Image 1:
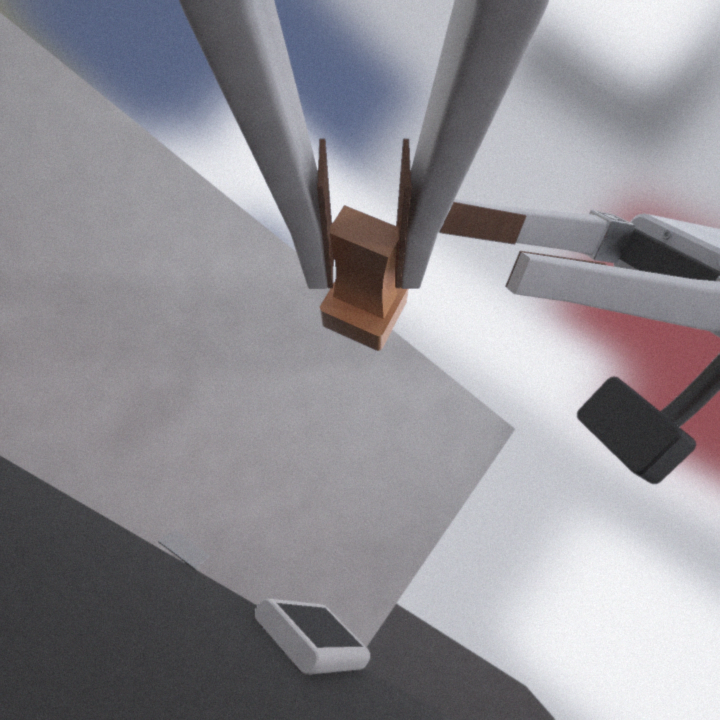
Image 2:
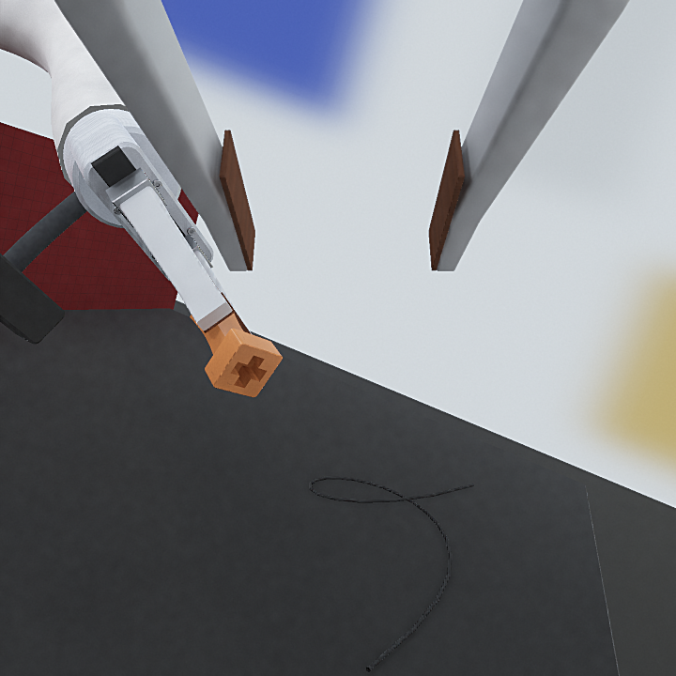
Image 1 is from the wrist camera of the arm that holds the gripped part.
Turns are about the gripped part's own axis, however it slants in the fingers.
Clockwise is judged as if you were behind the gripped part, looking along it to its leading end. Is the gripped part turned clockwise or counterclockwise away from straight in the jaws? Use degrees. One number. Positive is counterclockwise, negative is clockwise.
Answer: -26

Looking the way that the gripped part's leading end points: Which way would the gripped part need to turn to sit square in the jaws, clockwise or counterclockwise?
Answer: counterclockwise

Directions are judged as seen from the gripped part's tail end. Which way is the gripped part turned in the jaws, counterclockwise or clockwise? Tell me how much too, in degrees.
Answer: 26° clockwise

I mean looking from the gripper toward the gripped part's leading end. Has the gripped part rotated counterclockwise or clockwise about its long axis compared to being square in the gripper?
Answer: clockwise
